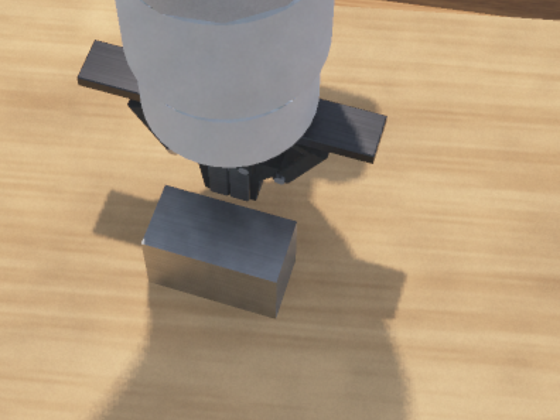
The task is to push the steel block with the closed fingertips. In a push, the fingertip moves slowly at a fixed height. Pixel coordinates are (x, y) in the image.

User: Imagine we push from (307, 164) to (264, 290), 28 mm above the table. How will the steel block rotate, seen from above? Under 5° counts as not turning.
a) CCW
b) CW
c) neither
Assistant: b
